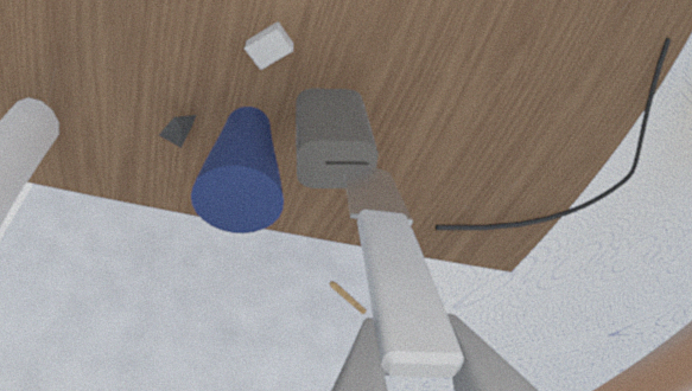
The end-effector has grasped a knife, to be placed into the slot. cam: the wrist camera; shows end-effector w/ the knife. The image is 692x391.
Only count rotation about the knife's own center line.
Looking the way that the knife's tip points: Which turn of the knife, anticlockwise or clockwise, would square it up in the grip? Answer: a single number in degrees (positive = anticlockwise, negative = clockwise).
5
